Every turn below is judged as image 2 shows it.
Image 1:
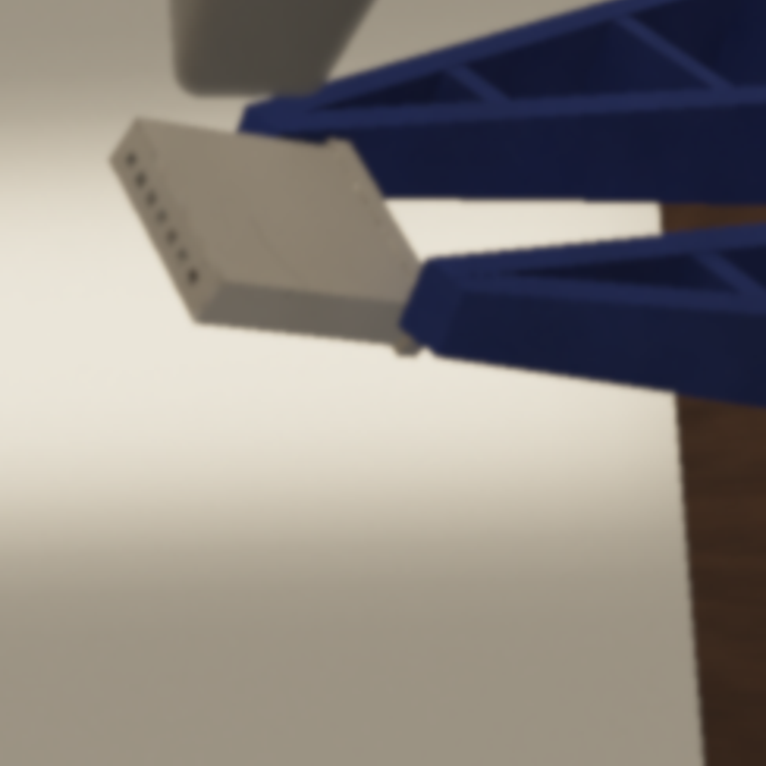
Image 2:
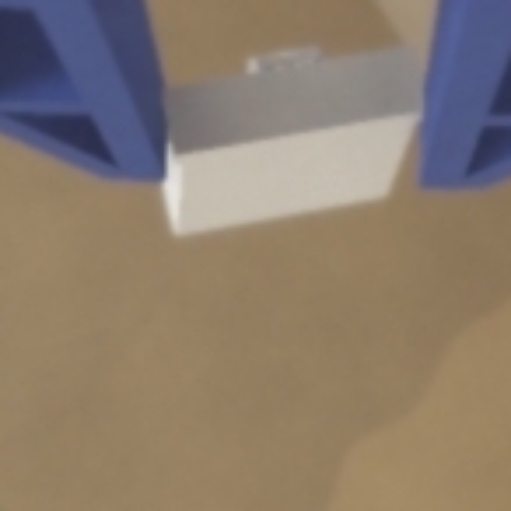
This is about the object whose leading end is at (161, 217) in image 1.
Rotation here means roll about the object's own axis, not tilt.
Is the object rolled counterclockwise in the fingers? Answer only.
yes
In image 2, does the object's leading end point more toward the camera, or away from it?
away
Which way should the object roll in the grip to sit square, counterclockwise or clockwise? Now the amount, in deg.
14° clockwise
